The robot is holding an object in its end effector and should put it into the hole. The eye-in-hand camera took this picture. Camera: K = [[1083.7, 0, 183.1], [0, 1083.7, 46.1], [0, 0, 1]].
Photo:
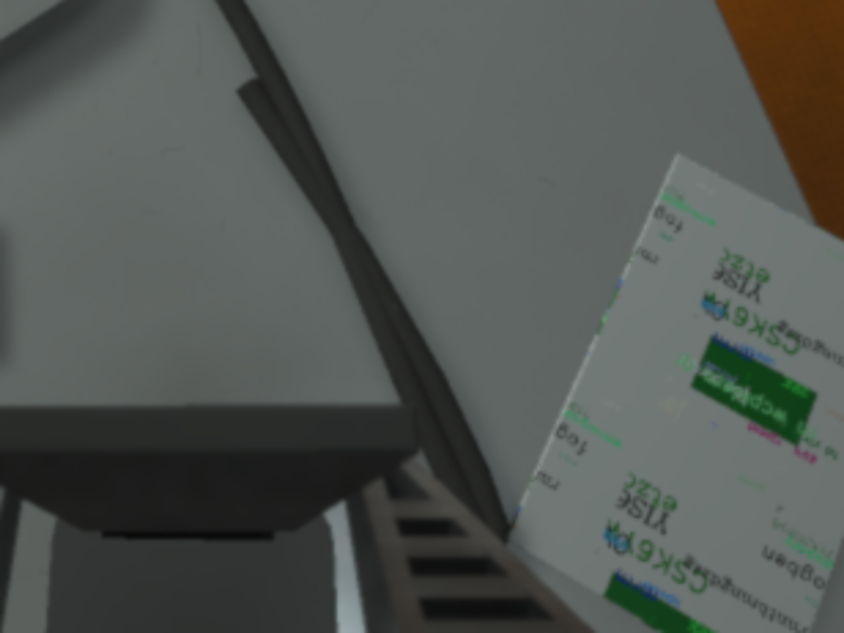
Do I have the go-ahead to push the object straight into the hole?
Yes. It's lined up and straight, so slide it straight in.
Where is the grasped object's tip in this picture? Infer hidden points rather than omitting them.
(188, 519)
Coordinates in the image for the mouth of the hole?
(188, 530)
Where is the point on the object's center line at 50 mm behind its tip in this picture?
(185, 491)
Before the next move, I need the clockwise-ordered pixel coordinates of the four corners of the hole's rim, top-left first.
(102, 518), (275, 521), (275, 541), (101, 538)
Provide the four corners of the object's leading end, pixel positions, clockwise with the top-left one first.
(83, 508), (294, 508), (295, 531), (82, 531)
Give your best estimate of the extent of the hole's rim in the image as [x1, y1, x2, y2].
[101, 518, 275, 541]
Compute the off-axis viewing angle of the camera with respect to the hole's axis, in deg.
2 degrees
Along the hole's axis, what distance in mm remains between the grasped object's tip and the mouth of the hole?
Unclear from nearly end-on: probably 26 to 49 mm. A side view would help.
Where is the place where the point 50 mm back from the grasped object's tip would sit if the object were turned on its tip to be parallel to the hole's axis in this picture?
(189, 500)
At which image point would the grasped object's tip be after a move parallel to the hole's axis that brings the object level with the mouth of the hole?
(188, 529)
